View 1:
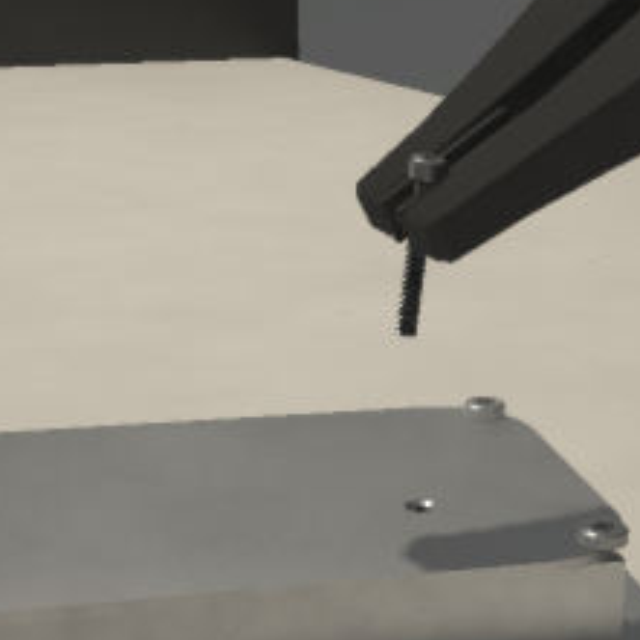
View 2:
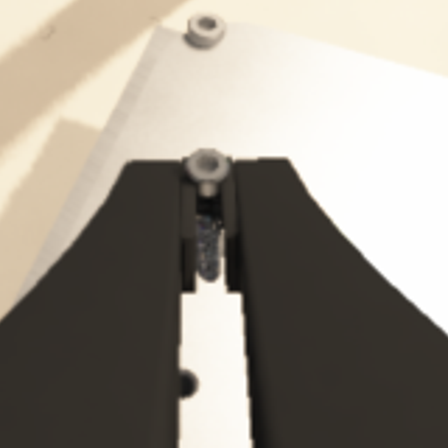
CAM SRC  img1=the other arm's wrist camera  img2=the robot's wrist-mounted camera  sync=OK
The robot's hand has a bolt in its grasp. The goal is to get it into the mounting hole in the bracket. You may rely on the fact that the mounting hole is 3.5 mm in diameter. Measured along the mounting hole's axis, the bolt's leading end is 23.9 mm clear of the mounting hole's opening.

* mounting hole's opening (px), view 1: [419, 506]
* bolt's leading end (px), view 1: [405, 334]
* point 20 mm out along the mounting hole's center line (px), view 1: [420, 365]
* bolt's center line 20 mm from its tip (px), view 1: [425, 183]
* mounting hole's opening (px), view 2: [182, 383]
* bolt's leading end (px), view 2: [210, 272]
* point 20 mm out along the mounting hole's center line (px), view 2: [194, 299]
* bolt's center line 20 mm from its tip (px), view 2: [207, 180]
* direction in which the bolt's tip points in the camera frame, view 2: [0.04, 0.68, 0.73]
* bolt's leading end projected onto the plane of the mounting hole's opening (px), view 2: [194, 375]
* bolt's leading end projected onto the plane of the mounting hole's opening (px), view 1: [404, 504]

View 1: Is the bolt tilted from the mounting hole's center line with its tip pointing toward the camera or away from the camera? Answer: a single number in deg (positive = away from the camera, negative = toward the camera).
2

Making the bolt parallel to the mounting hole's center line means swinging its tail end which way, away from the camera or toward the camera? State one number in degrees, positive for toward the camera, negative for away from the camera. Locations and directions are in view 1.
-2

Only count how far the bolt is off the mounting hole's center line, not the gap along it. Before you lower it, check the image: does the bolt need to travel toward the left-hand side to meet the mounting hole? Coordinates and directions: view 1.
No

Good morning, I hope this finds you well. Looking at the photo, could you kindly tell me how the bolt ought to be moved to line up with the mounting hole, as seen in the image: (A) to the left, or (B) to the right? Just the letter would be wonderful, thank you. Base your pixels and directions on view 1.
B

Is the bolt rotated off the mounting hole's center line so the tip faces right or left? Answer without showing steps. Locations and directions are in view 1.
left

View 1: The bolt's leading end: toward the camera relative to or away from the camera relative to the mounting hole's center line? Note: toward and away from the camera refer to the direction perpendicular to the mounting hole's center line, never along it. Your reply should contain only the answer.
away

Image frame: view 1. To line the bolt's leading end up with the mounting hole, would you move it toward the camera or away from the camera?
toward

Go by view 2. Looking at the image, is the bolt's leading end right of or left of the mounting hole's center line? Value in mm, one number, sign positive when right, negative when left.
1
